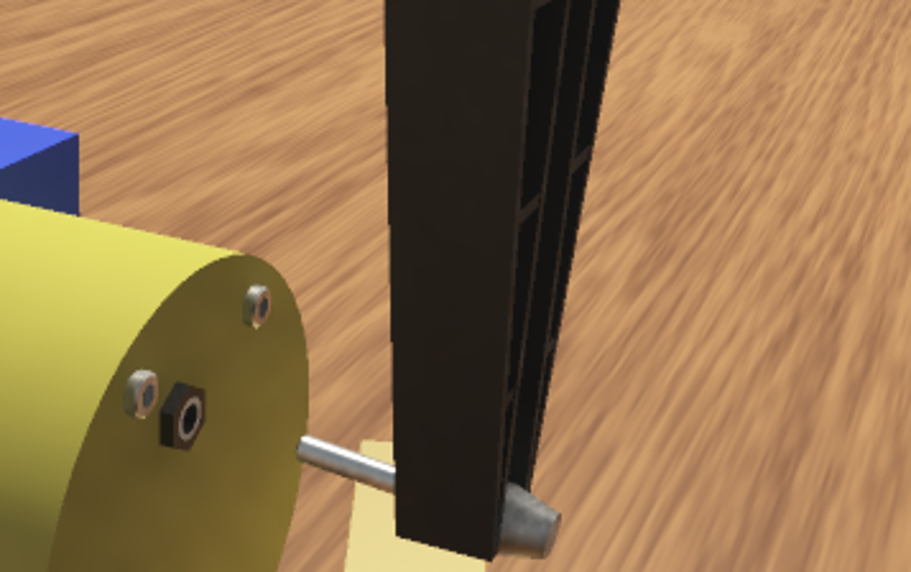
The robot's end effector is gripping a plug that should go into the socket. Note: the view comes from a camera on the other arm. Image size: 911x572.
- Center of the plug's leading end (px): (299, 446)
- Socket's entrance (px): (189, 418)
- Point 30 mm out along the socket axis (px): (376, 466)
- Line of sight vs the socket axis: 65 degrees
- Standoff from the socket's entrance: 1.8 cm
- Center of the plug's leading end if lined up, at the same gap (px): (299, 447)
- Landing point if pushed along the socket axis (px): (189, 418)
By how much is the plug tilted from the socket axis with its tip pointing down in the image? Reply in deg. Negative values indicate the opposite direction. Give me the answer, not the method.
-5
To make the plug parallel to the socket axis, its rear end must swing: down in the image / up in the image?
Up
